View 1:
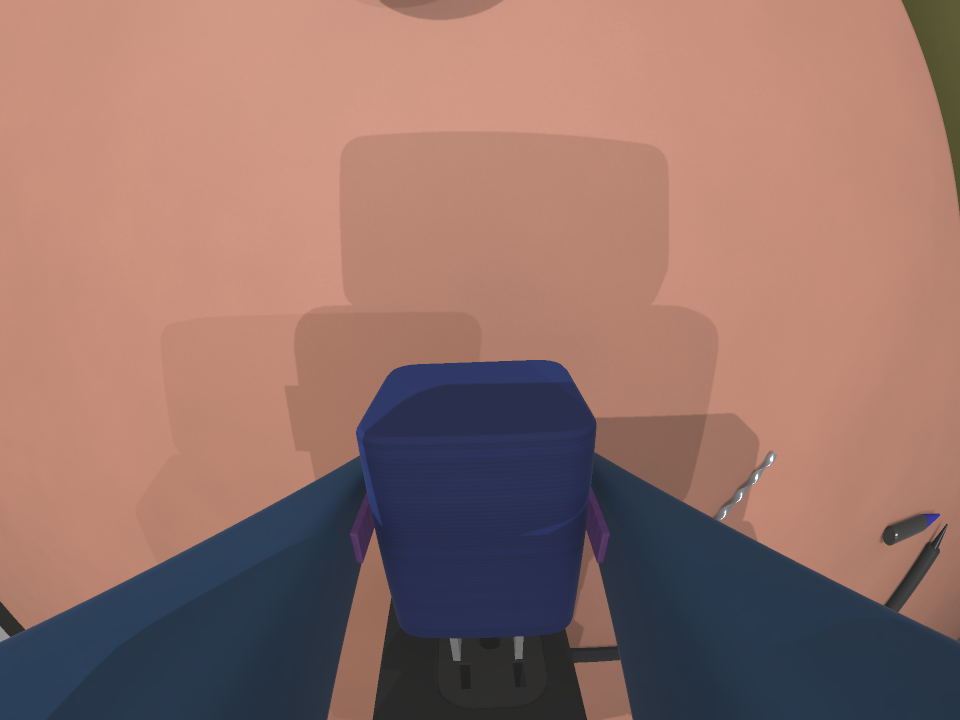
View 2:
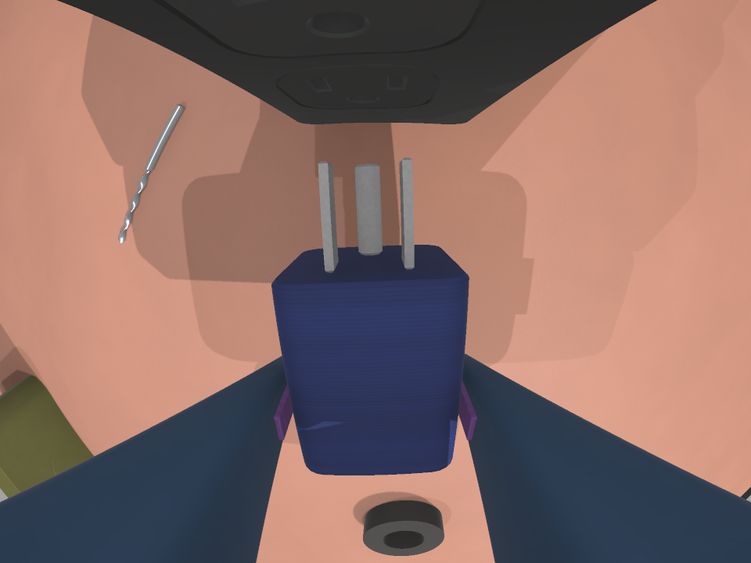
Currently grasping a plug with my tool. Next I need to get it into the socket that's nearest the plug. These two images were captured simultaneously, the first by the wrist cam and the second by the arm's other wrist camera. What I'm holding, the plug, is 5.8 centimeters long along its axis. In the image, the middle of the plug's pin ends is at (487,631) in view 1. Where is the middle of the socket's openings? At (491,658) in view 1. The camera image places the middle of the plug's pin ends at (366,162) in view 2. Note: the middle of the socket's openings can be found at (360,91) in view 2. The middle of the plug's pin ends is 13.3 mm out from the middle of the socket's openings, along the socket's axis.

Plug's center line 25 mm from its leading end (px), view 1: (483,554)
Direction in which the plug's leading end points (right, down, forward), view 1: [0.04, 0.95, 0.31]
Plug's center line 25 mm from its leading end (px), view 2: (372,298)
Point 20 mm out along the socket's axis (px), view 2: (360,200)
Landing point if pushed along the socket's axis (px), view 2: (366,90)
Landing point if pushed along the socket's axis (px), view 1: (486,661)

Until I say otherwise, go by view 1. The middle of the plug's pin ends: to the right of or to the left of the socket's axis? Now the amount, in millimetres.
1 mm left

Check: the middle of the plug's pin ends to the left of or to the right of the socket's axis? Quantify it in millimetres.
1 mm left

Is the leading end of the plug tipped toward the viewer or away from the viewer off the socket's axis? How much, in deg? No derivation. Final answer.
1° away

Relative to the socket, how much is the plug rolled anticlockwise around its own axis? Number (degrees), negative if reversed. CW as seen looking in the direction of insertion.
-2

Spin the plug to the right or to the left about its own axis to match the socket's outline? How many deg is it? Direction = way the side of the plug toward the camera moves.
2° right

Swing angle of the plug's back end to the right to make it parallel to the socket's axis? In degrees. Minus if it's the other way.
+2

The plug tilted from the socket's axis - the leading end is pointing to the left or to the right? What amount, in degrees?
2° right
